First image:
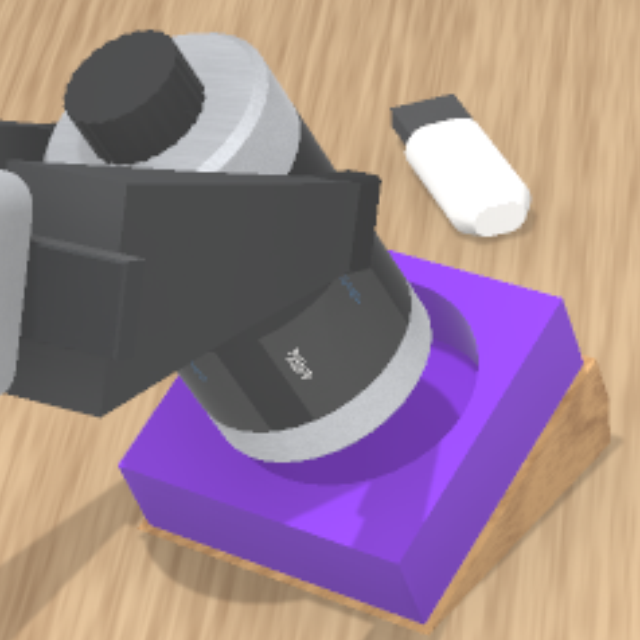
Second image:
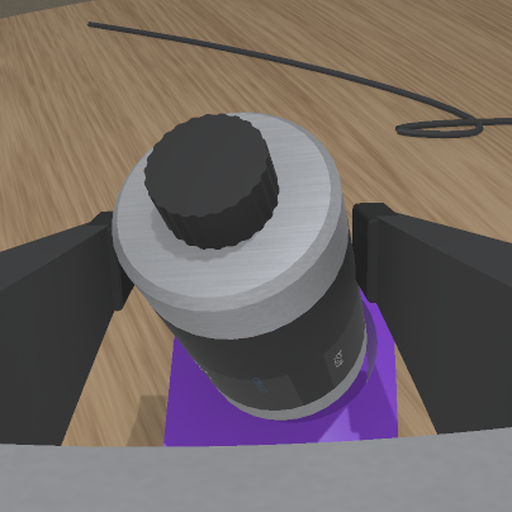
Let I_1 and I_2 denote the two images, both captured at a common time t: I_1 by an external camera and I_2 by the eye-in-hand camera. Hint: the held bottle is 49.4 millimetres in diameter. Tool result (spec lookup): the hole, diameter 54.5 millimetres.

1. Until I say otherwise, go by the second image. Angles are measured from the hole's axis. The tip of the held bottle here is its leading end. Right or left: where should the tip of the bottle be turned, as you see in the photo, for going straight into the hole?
left
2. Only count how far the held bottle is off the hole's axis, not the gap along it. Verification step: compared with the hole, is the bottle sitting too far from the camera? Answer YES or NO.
NO
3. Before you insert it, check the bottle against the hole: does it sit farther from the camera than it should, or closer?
Closer
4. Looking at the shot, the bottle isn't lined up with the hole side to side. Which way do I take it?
Right
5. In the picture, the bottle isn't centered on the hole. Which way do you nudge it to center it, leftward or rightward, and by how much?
Rightward, 2 mm
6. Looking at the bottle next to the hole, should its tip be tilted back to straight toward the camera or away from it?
Its tip should be tilted back toward the camera.
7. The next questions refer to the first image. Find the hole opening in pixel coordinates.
(349, 378)
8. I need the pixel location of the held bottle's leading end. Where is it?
(325, 374)
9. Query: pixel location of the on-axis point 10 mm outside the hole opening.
(337, 350)
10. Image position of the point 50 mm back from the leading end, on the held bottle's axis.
(217, 217)
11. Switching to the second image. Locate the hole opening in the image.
(291, 339)
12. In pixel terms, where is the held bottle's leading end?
(286, 343)
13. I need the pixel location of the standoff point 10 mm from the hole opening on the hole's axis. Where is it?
(293, 326)
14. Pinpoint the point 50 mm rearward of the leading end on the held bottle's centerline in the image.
(251, 265)
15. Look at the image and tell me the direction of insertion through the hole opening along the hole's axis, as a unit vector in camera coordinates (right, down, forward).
[0.03, 0.53, 0.85]
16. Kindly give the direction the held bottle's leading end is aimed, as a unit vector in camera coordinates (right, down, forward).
[0.24, 0.51, 0.83]
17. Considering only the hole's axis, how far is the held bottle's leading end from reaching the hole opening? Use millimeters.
6 mm
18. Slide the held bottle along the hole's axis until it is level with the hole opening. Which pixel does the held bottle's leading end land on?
(285, 351)
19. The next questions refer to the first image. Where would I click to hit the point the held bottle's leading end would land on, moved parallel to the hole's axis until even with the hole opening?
(332, 391)
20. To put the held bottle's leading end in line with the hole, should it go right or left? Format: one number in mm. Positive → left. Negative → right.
-4
